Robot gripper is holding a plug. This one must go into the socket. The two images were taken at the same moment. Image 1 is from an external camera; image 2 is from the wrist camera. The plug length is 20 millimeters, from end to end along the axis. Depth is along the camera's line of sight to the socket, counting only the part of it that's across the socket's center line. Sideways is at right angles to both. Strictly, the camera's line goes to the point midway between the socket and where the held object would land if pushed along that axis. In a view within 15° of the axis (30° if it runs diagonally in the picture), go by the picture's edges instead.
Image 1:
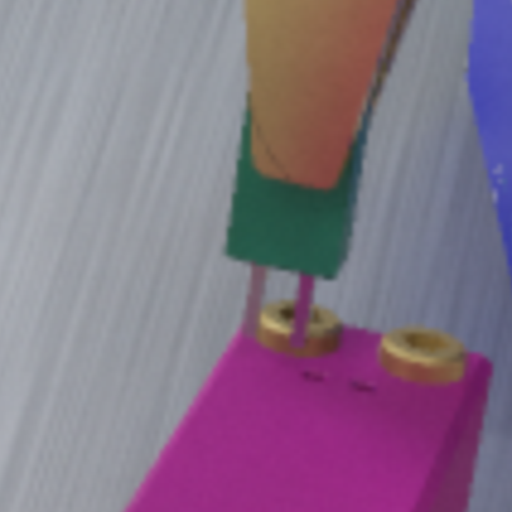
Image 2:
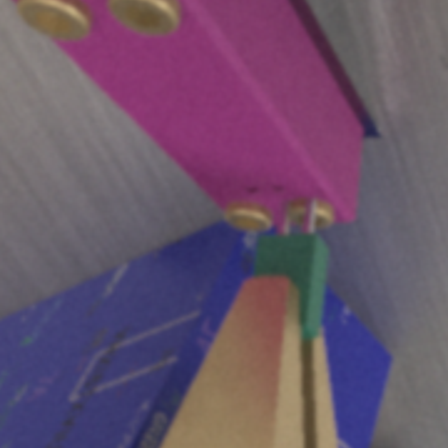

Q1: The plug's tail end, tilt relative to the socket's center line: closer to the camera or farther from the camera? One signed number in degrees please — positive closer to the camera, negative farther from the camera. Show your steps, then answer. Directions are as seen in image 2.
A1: Tip at (298, 201)
10 mm back along its center line: (291, 266)
If it were straight, that would be at (291, 266)
The difference has a component of 0.4 px closer to the camera
At about 2.99 px/mm, that's 0.4 / 2.99 = 0.1 mm
Its tail end leans asin(0.1 / 10) = 1° that way, so its tip points farther from the camera
So: 1
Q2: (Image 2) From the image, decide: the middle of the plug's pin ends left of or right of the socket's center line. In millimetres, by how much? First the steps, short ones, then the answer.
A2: Tip at (298, 201), socket at (265, 190)
Gap along the axis ≈ 2.1 mm
Pushed straight in, it lands at (300, 188)
Its miss has a component of 34.7 px right
Scale that way ≈ 7.68 px/mm
Offset = 34.7 / 7.68 = 4.5 mm
So: 4.5 mm right
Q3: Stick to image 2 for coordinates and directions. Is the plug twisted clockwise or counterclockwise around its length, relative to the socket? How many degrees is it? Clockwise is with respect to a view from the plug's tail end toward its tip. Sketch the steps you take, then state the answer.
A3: Across its tip, its midline runs from (282, 202) to (314, 200)
Matched to the socket, that would run from (283, 202) to (314, 200)
So it's rolled about 0°
So: 0°
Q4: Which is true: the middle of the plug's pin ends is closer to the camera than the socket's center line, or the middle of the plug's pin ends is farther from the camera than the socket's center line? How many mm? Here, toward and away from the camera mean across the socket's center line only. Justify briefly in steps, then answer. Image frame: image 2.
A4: Image 2: tip at (298, 201), socket at (265, 190)
Image 1: tip at (274, 339), socket at (338, 380)
Let g be the gap along the axis, d the offset away from image 2's camera, and s the offset to the right in image 2
s ≈ 4.5 mm
In image 2 it looks 0.7 mm out along the axis: 0.88 g + 0.47 d - 0.01 s = 0.7
In image 1 it looks -5.0 mm across the axis (right is positive): 0.56 d - 0.83 s = -5.0
Solving: g = 2.1 mm, d = -2.3 mm
So: 2.3 mm closer
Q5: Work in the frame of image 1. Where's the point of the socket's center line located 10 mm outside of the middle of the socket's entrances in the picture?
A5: (359, 250)
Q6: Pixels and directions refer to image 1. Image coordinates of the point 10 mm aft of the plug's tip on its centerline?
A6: (293, 209)
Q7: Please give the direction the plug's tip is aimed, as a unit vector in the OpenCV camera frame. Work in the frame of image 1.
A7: [-0.14, 0.90, 0.40]
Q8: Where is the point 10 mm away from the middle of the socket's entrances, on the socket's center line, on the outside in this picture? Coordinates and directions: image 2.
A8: (257, 254)
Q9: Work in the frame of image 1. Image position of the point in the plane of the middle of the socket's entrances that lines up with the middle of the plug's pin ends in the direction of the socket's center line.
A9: (270, 365)
